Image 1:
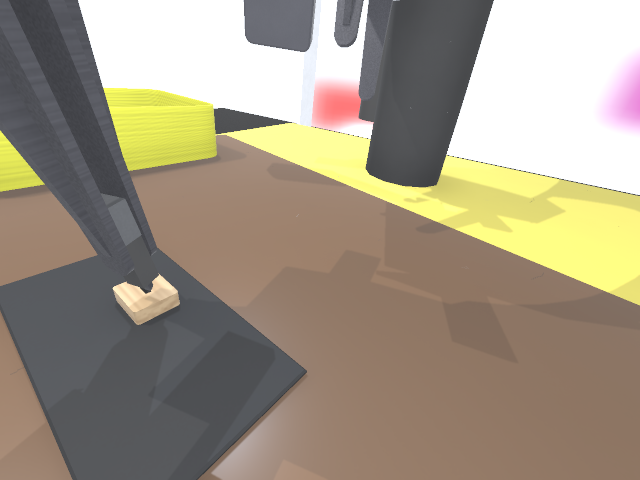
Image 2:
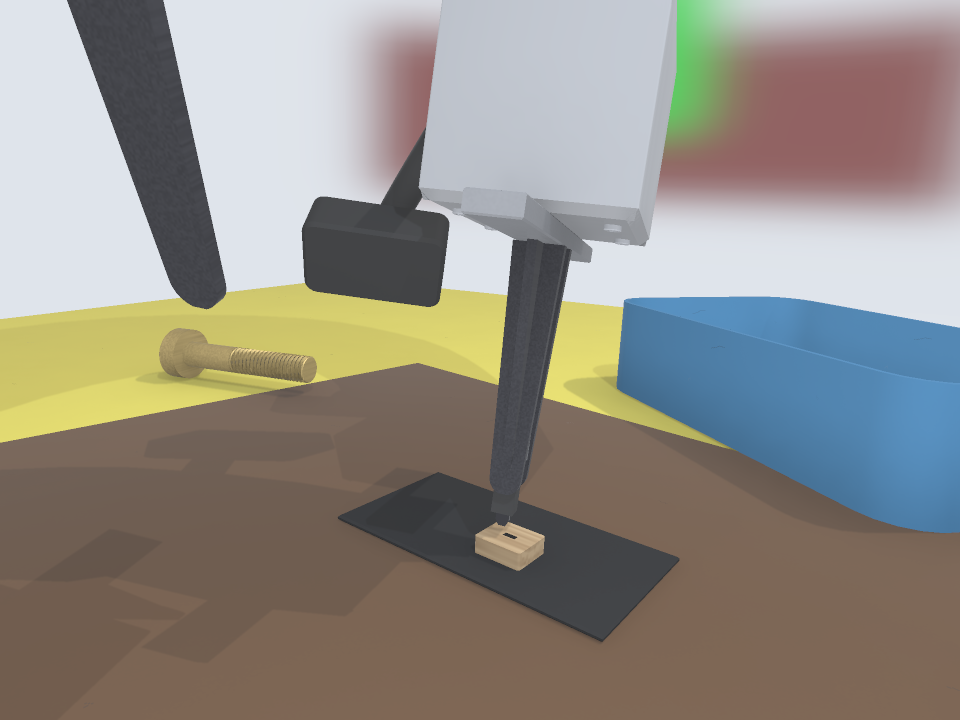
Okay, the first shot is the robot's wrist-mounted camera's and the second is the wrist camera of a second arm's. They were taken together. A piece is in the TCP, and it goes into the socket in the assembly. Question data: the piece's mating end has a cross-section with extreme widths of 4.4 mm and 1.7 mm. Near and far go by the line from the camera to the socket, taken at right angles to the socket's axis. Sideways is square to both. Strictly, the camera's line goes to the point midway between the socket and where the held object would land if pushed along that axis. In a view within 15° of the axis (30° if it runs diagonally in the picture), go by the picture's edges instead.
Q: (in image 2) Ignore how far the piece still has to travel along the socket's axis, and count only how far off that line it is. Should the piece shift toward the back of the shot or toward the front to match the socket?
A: Toward the front

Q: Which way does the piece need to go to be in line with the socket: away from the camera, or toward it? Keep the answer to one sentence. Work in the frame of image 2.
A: It needs to go toward the camera.

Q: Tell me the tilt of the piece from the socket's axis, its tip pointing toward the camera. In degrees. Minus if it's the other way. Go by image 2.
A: +7

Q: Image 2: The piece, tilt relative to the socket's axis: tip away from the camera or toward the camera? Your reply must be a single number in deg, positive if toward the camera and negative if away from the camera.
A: +7

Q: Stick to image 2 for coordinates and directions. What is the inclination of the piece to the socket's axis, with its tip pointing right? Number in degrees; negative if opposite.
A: -5

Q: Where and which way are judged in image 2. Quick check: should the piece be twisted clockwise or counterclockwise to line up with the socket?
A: clockwise

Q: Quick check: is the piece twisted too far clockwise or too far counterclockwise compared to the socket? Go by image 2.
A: counterclockwise
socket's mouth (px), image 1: (145, 289)
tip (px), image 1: (148, 289)
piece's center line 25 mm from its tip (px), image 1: (118, 230)
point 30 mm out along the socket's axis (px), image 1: (126, 214)
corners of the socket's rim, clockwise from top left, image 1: (139, 287), (145, 285), (151, 291), (145, 294)
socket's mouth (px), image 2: (510, 535)
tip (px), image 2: (501, 525)
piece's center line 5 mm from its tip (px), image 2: (503, 510)
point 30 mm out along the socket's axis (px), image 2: (514, 448)
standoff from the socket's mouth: 3 mm
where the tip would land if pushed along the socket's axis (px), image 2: (501, 532)
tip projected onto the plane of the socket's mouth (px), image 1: (149, 294)

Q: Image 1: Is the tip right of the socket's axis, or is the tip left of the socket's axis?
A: right

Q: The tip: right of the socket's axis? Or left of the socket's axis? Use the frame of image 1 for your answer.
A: right

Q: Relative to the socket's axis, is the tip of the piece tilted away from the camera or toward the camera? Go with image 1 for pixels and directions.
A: away

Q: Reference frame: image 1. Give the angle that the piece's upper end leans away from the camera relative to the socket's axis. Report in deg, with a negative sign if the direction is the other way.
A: -2
